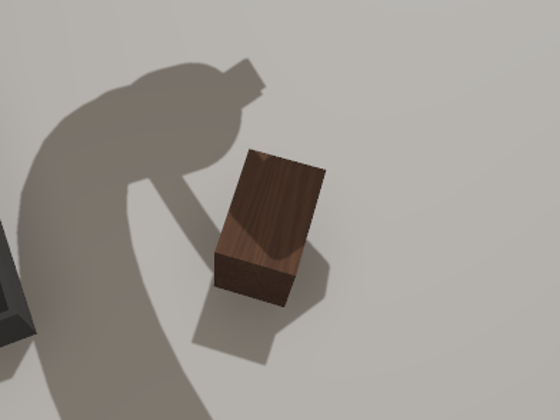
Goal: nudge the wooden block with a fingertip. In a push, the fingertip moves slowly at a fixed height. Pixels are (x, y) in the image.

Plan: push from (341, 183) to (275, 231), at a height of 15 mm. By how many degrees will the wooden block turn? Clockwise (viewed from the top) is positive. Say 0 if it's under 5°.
0

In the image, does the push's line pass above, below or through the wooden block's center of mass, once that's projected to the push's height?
Through it

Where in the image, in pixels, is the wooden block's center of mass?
(267, 231)

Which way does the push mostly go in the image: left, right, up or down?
left
